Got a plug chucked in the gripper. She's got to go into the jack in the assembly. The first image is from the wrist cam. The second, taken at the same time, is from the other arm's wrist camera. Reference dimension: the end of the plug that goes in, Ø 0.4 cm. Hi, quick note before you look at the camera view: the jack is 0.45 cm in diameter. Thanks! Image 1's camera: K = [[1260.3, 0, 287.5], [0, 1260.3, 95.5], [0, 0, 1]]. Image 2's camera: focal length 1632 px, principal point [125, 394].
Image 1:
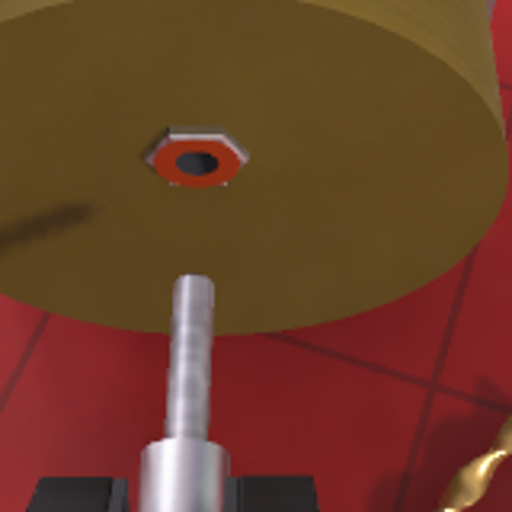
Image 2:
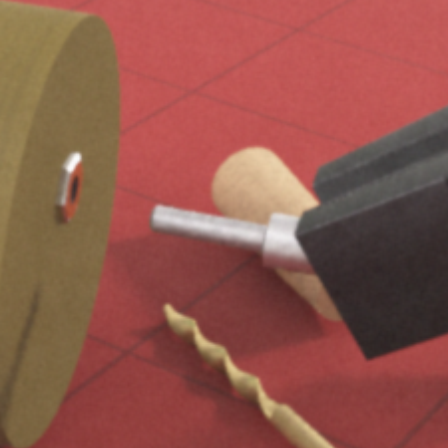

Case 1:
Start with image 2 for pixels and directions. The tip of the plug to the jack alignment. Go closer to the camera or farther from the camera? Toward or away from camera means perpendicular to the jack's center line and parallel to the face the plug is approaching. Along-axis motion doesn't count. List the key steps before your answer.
Image 2: leading end at [151, 218], jack at [74, 189]
Image 1: leading end at [194, 280], jack at [197, 163]
Let g be the gap along the axis, d the offset away from image 2's camera, and s the offset downward in image 2
s ≈ 2.2 mm
In image 2 it looks 12.2 mm out along the axis: 0.97 g + 0.23 d = 12.2
In image 1 it looks 0.2 mm across the axis (right is positive): 0.9 d - 0.43 s = 0.2
Solving: g = 12.3 mm, d = 1.3 mm
So: closer

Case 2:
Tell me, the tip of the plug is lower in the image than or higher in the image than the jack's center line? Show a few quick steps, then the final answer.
Leading end at [151, 218], jack at [74, 189]
Gap along the axis ≈ 12.3 mm
Pushed straight in, it lands at [73, 204]
Its miss has a component of 14.6 px down in the image
Scale that way ≈ 6.65 px/mm
Offset = 14.6 / 6.65 = 2.2 mm
So: lower

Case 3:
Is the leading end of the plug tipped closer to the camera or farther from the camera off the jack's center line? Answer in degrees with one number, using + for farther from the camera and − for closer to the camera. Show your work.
If it were straight, the plug would be seen about 80° from end-on
It's seen about 79° from end-on
Its back end leans 80 - 79 = 1° closer to the camera, so its leading end points farther from the camera
So: +1

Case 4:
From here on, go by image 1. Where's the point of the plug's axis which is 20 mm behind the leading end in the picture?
[184, 477]

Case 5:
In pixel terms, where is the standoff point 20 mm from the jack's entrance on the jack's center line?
[190, 339]

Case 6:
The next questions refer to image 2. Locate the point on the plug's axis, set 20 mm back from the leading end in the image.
[281, 242]

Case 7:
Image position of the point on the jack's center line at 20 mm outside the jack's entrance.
[203, 212]

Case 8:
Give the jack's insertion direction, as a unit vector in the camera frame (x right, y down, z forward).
[-0.97, -0.19, 0.18]

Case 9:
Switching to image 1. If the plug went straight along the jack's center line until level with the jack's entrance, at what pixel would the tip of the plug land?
[198, 176]
